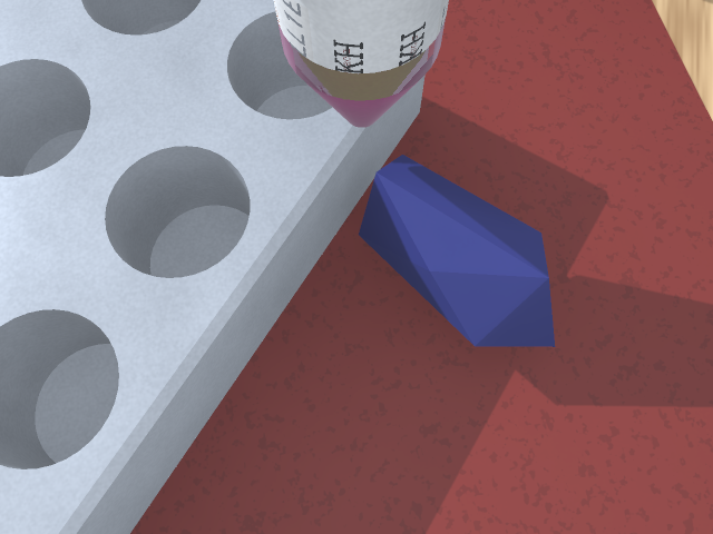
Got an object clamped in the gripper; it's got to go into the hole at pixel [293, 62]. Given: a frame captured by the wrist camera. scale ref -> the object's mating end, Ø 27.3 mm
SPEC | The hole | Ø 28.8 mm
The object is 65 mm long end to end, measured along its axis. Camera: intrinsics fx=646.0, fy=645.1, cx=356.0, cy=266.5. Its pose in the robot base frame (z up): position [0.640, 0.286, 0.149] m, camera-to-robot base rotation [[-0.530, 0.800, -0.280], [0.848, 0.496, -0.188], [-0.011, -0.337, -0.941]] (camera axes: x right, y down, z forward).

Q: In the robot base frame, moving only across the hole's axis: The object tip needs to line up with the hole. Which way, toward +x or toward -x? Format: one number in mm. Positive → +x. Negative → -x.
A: -4.3
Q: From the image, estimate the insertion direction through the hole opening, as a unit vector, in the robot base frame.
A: [0.00, 0.00, -1.00]
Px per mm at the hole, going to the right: 4.6
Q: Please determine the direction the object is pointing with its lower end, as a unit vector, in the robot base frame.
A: [0.00, 0.00, -1.00]
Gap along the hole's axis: 2.0 mm
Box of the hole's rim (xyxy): [227, 8, 359, 119]
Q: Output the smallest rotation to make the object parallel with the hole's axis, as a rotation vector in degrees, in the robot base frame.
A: [0, 0, 0]
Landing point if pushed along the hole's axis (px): (361, 118)
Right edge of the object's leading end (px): (378, 111)
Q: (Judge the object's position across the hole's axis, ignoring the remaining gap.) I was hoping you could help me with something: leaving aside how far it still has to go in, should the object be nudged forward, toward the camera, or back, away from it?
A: back
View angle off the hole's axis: 38°
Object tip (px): (361, 113)
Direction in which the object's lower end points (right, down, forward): [0.01, 0.34, 0.94]
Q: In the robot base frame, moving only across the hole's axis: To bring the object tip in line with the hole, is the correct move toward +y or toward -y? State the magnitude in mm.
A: -y, 20.1 mm
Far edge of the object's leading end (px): (360, 99)
